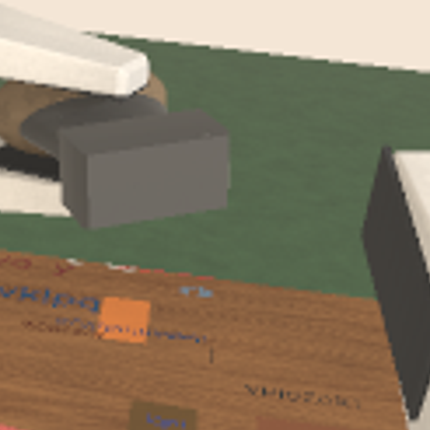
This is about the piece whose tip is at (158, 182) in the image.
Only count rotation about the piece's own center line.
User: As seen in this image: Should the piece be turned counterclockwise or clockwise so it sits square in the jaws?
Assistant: Clockwise
